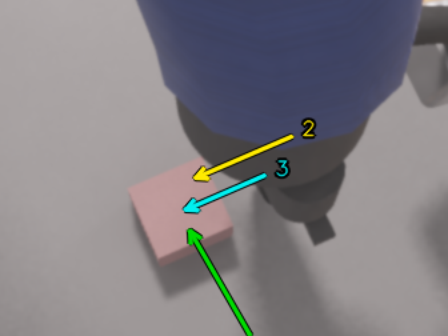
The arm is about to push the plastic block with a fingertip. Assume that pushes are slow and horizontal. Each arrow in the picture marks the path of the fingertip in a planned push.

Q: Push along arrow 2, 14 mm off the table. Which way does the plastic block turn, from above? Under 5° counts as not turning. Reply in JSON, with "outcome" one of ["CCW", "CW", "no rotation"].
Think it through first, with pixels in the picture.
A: The push goes from [291, 136] to [195, 177].
In the picture, it goes mostly left.
The center of mass is at [180, 212].
The push's line passes above the center of mass.
Pushing left, above the center of mass, turns it counterclockwise.
Answer: {"outcome": "CCW"}
